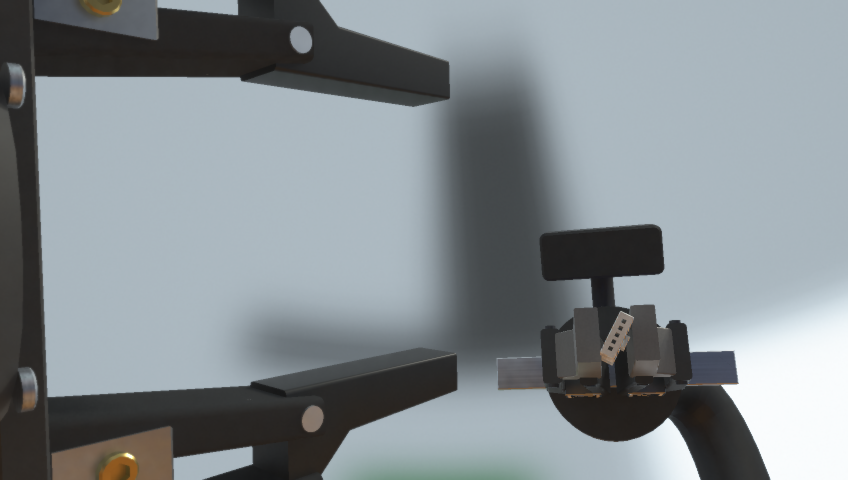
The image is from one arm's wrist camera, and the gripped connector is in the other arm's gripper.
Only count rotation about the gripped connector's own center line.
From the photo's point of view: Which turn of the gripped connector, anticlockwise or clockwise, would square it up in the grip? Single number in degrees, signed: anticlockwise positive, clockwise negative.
30
